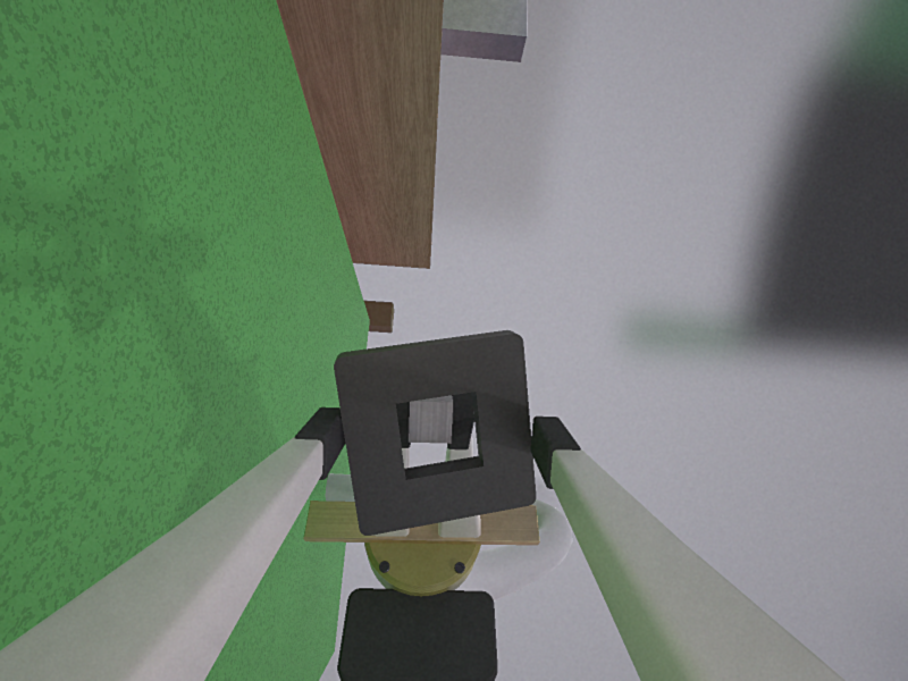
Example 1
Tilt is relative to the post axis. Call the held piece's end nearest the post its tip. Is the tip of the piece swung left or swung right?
It's swung left.

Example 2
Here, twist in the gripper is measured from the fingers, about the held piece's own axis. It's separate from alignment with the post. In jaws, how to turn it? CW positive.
+9°

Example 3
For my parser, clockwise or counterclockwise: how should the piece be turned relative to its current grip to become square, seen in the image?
clockwise

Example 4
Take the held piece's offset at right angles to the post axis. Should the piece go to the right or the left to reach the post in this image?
The left

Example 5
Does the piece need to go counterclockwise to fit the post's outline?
No

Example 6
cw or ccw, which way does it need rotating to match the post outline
cw

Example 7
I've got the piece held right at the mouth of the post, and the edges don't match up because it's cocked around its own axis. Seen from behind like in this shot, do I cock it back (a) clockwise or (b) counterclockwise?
a
